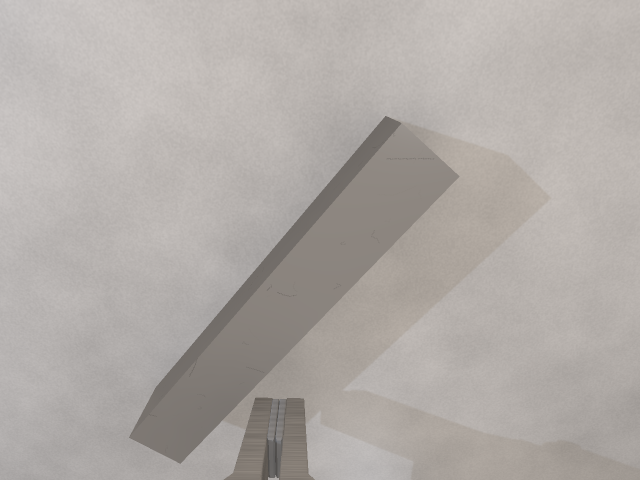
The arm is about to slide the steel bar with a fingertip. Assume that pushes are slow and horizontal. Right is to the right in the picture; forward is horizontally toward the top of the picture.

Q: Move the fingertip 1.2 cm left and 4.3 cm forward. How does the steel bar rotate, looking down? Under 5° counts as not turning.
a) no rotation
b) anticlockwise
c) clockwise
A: c
